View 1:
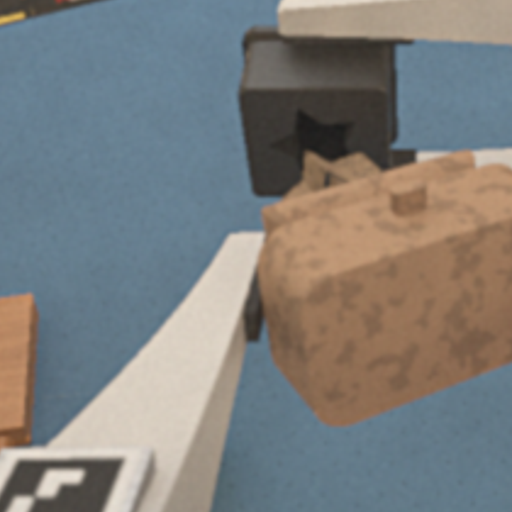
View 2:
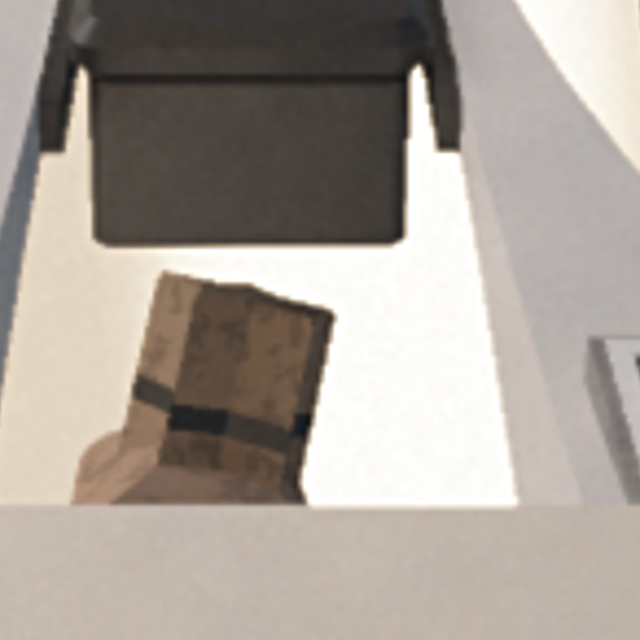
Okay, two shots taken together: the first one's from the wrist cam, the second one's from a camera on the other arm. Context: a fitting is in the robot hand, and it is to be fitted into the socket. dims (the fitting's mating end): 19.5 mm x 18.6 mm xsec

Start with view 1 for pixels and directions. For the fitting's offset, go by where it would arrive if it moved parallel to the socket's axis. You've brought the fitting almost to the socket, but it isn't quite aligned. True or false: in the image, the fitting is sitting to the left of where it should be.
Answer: False
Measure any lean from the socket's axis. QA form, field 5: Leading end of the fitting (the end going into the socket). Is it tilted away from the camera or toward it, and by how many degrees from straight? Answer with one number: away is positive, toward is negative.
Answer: 18°
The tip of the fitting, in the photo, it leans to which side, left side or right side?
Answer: left
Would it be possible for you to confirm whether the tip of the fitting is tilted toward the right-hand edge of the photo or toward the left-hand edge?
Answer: It is tilted toward the left-hand edge.
